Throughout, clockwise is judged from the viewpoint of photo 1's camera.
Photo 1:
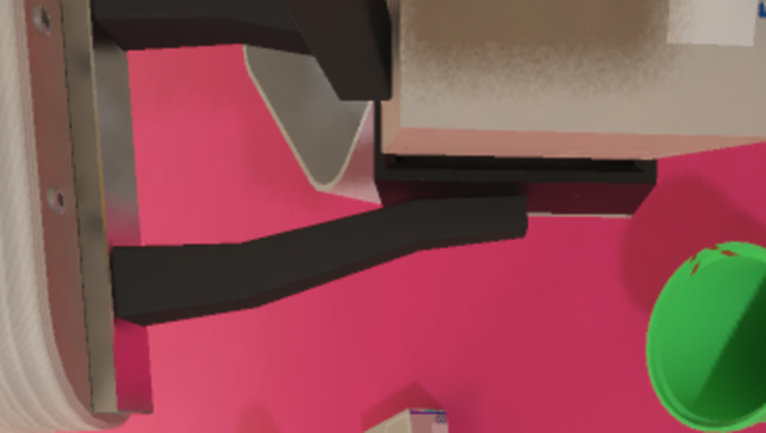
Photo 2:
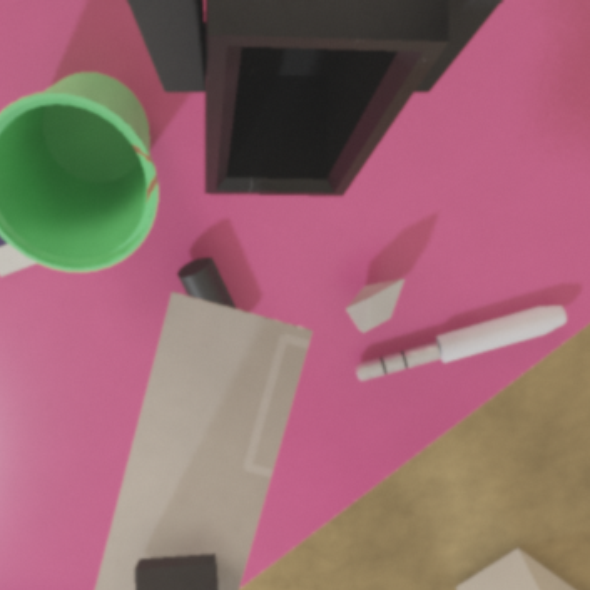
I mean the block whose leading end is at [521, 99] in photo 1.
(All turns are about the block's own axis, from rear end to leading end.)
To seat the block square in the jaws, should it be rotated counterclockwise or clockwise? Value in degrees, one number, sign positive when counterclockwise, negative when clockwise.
+1
